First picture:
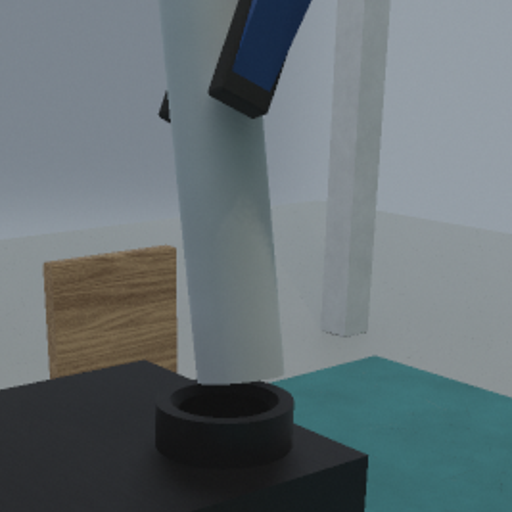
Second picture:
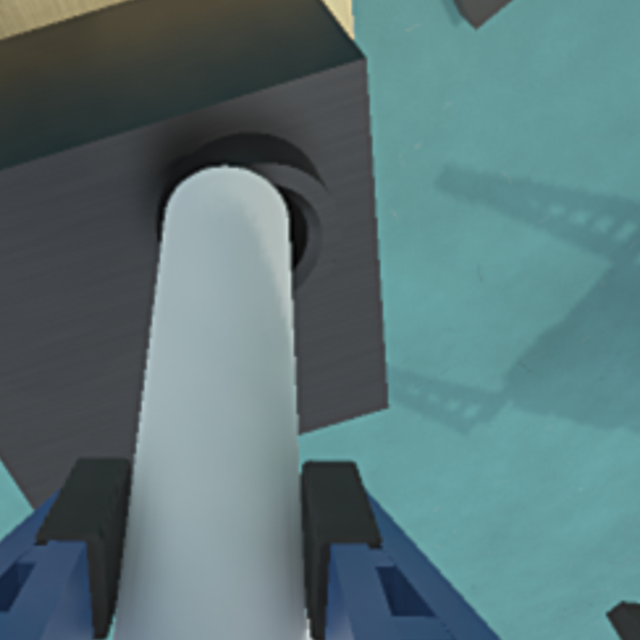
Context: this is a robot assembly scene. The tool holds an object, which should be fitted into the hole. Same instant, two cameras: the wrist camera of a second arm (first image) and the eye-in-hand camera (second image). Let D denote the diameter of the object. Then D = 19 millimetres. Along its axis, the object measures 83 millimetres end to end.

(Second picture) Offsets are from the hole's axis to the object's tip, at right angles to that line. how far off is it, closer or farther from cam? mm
closer, 7.8 mm
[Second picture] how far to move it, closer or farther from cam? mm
farther, 7.8 mm
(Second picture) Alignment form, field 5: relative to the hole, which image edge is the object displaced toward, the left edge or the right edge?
Left edge
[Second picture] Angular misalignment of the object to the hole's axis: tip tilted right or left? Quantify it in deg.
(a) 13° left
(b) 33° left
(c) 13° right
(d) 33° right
c
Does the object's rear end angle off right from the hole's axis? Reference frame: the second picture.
No
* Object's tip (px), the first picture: (240, 377)
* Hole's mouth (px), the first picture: (224, 399)
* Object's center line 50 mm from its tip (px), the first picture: (218, 136)
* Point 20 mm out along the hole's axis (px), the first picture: (225, 305)
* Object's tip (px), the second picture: (226, 225)
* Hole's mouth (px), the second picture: (254, 250)
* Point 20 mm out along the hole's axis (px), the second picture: (285, 326)
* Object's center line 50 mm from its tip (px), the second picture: (217, 467)
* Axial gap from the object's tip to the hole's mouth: 2.3 mm
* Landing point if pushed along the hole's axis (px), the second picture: (223, 218)
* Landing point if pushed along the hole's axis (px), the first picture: (240, 387)
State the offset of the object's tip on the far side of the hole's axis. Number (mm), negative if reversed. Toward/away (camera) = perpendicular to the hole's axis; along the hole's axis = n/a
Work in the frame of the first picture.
7.5
